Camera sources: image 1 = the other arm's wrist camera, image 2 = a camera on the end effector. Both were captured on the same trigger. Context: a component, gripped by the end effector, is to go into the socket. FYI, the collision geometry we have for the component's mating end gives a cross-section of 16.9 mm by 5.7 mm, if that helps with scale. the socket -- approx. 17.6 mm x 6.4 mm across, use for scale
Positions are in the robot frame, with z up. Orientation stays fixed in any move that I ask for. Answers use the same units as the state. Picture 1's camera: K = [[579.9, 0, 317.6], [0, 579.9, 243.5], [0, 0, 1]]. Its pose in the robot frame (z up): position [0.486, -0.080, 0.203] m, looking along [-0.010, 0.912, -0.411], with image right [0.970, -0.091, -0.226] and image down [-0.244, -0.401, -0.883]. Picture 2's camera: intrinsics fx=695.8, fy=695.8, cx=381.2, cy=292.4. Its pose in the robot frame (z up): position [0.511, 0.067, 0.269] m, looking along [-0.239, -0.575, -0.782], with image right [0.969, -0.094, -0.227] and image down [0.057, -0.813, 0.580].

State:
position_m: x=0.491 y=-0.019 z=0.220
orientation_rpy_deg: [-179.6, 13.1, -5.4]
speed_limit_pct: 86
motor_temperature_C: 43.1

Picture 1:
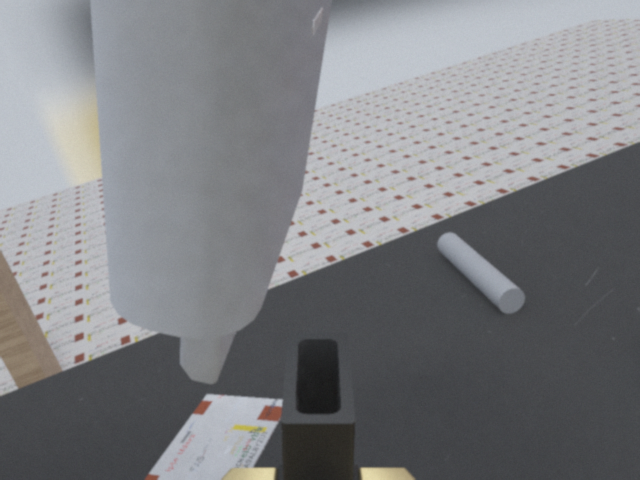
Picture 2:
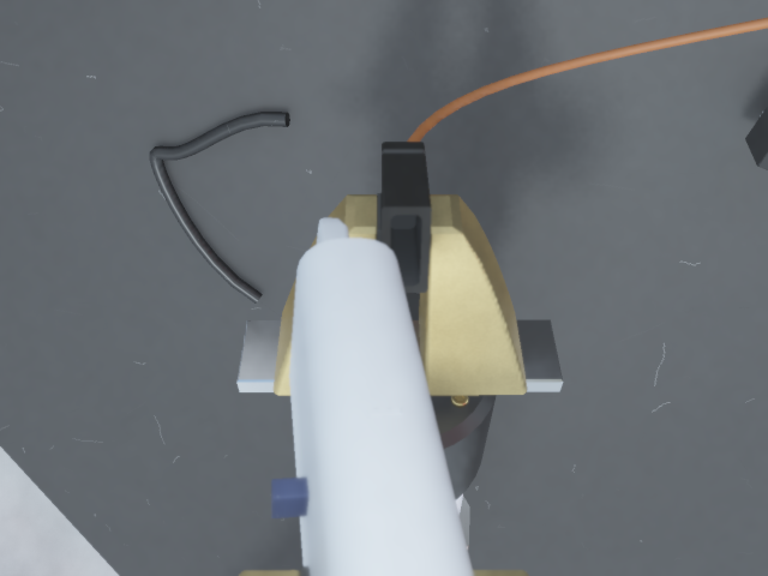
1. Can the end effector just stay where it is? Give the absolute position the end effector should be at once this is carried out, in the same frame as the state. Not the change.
x=0.491 y=-0.019 z=0.220
